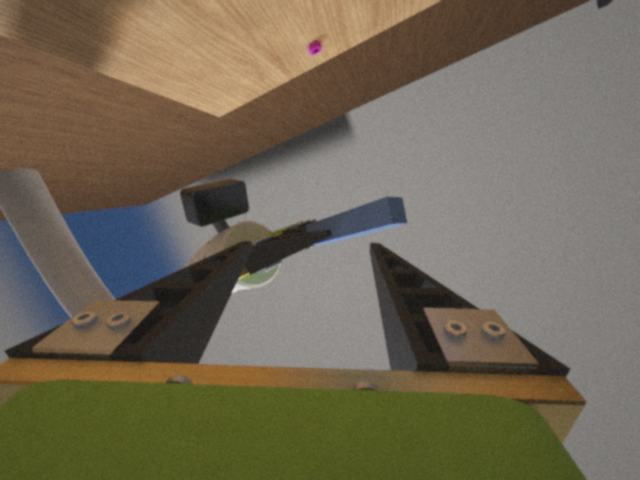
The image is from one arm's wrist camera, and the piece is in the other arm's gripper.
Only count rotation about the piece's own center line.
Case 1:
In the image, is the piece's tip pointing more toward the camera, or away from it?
toward
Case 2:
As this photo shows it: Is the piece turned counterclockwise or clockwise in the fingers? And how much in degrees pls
clockwise, 16°
